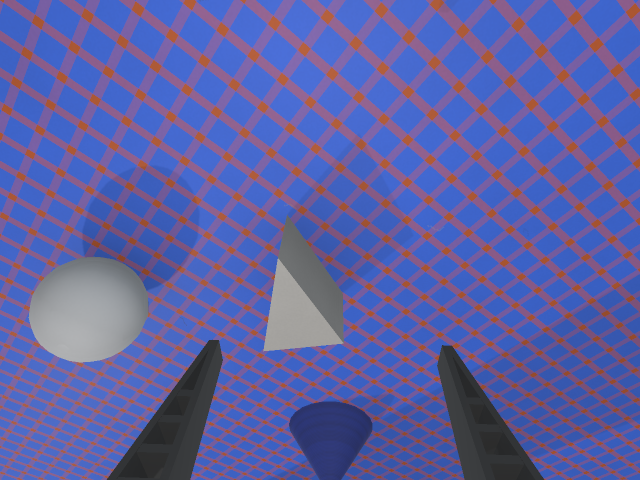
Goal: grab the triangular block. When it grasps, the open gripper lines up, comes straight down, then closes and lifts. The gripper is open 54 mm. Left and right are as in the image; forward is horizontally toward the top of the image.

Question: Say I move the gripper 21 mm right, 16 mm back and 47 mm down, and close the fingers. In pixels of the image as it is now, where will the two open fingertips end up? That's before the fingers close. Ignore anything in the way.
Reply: (314, 282) and (462, 285)

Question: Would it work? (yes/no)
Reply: no

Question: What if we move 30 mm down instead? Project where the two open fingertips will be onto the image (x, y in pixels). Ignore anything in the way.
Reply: (244, 276) and (418, 279)
